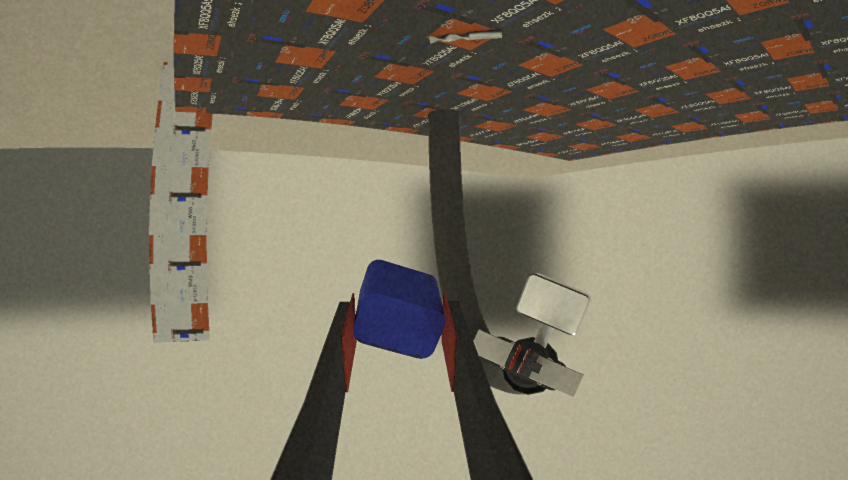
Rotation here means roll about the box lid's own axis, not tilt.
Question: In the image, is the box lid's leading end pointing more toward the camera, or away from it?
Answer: Away

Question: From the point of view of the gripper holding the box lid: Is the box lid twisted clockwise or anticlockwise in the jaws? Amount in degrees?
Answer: 18° clockwise
